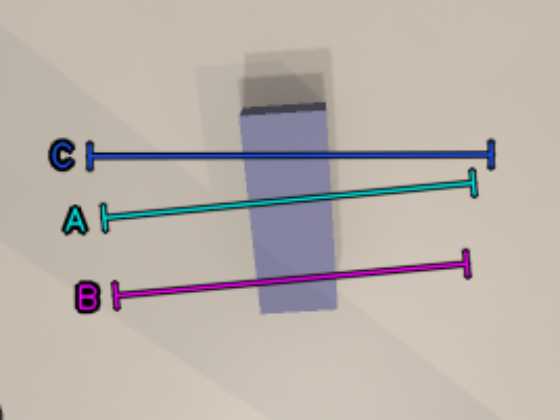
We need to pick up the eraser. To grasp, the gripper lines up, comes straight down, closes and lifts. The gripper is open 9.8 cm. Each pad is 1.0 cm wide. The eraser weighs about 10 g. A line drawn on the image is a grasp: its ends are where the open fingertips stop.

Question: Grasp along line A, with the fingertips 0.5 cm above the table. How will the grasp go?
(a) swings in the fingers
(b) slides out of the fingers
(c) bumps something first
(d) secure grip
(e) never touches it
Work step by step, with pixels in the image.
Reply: Open fingertips: (104, 217) and (473, 182)
Way in: clear.
The fingers overlap it by 0.7 cm from their tips.
Width at the pads: 2.0 cm
Once gripped, the pads press on it head-on.
Weight: about 10 g
Center of mass: (291, 211), 0.3 cm horizontally from the middle of where it's gripped
The pads can hold that.
Answer: d
